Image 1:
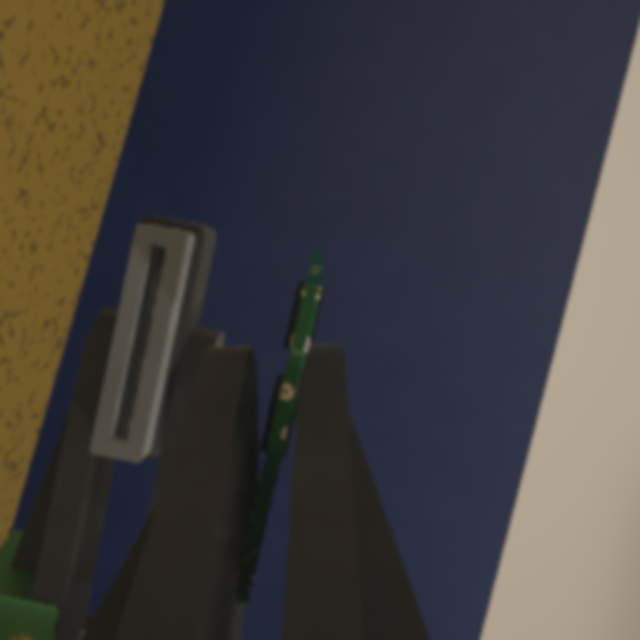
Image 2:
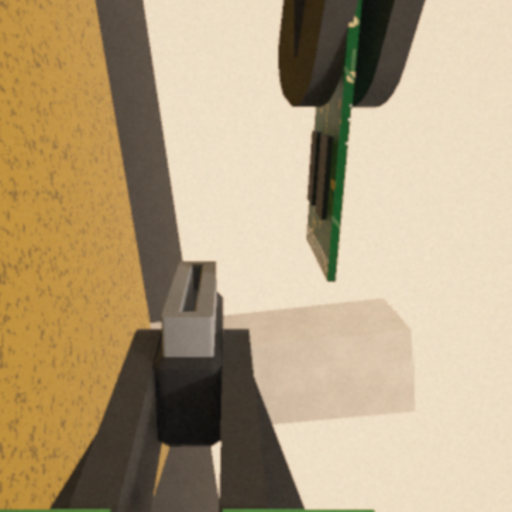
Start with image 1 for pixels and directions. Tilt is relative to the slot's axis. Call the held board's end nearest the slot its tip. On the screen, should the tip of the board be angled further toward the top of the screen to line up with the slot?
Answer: No
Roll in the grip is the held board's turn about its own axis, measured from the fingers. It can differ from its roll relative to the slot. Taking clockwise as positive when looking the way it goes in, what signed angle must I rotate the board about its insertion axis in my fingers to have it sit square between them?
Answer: -13.9°
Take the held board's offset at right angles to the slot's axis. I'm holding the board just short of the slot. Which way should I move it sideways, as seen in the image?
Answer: Left.
